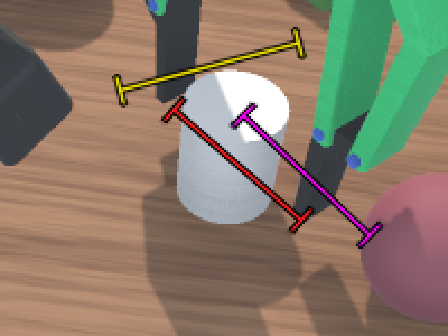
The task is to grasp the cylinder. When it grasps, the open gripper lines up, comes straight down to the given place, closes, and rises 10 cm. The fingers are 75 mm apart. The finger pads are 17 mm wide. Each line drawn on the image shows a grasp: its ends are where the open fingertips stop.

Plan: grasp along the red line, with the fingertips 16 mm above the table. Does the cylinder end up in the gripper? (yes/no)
yes
